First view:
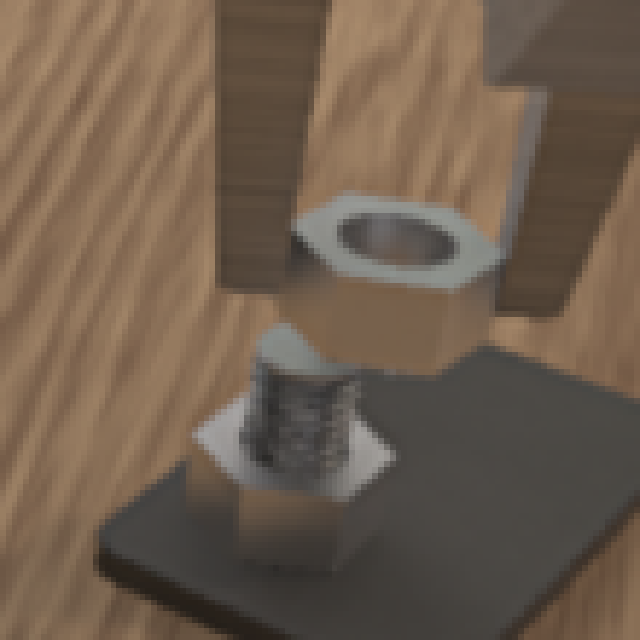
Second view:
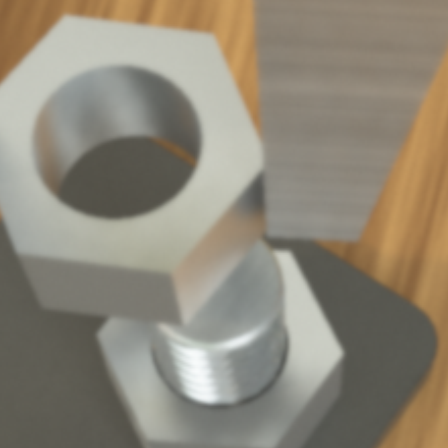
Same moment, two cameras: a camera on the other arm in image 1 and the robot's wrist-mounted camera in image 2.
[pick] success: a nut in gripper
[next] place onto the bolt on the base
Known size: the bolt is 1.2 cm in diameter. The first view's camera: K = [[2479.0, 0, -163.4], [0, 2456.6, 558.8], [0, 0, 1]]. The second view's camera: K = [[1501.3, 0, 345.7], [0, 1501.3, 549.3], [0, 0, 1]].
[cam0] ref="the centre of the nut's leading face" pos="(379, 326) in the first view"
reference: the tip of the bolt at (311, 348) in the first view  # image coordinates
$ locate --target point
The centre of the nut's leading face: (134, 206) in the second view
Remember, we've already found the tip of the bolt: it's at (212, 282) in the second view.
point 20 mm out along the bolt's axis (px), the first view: (340, 182)
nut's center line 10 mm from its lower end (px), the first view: (397, 241)
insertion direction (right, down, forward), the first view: [-0.04, 0.81, 0.59]
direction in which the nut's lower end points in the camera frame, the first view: [-0.06, 0.82, 0.57]
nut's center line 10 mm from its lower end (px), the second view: (117, 142)
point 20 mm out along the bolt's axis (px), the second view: (197, 154)
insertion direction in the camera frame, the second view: [-0.03, 0.27, 0.96]
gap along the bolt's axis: 5.5 mm
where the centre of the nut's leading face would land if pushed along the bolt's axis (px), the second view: (141, 238)
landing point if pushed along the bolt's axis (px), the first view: (370, 370)
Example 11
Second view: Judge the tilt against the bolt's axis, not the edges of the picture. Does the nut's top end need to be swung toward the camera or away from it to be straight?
The top end needs to be swung away from the camera.
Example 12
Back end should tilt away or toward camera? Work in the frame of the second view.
away
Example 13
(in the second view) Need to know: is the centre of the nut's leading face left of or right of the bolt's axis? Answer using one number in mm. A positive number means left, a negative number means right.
5.2
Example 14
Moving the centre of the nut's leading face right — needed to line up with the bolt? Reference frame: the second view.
yes
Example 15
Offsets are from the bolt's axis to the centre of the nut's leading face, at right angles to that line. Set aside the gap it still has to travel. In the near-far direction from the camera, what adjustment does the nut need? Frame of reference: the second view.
Move it nearer the camera.
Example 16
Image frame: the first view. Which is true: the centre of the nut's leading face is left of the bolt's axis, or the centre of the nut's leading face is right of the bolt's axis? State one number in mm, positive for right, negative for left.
6.6
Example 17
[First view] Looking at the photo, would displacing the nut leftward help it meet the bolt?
Yes
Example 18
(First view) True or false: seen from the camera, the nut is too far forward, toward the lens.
True
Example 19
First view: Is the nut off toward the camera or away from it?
toward
